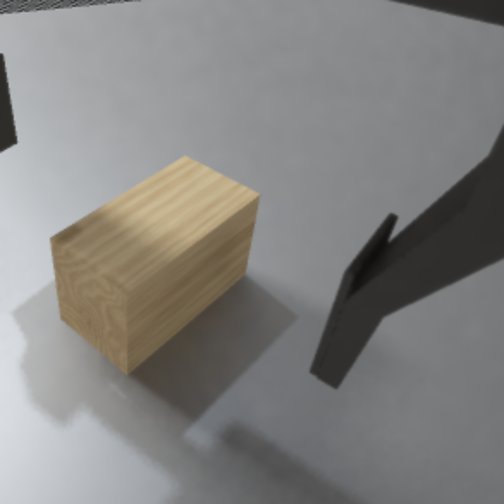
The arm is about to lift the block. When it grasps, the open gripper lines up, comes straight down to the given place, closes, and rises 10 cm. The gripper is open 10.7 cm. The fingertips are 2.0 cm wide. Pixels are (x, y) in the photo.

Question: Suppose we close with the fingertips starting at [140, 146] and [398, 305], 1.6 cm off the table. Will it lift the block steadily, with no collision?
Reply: No.
